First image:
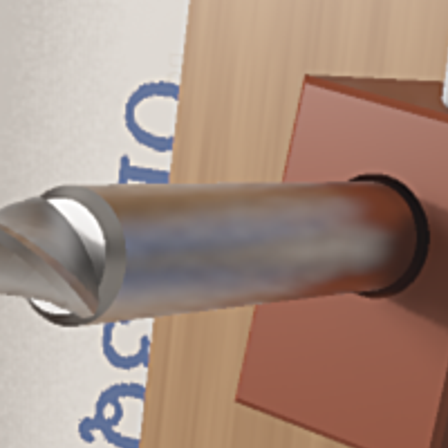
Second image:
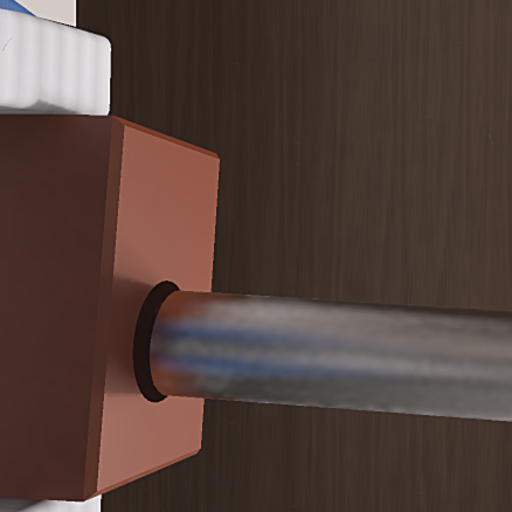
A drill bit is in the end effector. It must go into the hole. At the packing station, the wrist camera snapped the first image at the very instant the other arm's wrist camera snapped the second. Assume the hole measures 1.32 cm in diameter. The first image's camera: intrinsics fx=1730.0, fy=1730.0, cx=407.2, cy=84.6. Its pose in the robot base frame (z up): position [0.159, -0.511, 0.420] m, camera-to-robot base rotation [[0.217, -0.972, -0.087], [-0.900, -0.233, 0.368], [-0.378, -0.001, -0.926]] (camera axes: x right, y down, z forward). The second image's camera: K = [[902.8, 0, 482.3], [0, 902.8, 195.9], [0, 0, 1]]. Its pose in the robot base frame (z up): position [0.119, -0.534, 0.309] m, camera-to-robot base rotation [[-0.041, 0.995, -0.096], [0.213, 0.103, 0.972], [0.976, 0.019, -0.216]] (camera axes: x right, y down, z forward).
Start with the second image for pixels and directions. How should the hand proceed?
It's lined up and straight, so guide it straight in.
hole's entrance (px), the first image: [374, 235]
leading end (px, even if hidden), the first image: [373, 235]
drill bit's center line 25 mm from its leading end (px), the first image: [240, 244]
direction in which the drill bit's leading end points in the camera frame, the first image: [0.47, 0.04, 0.88]
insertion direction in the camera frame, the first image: [0.47, 0.02, 0.88]
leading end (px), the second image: [164, 341]
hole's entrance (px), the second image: [162, 341]
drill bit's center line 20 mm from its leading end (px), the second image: [343, 354]
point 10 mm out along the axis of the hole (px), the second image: [251, 345]
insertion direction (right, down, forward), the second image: [-0.99, -0.03, 0.11]
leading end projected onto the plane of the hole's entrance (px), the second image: [162, 341]
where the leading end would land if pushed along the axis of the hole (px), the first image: [374, 235]

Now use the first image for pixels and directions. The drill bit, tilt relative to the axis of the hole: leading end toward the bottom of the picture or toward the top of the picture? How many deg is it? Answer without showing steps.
1° down
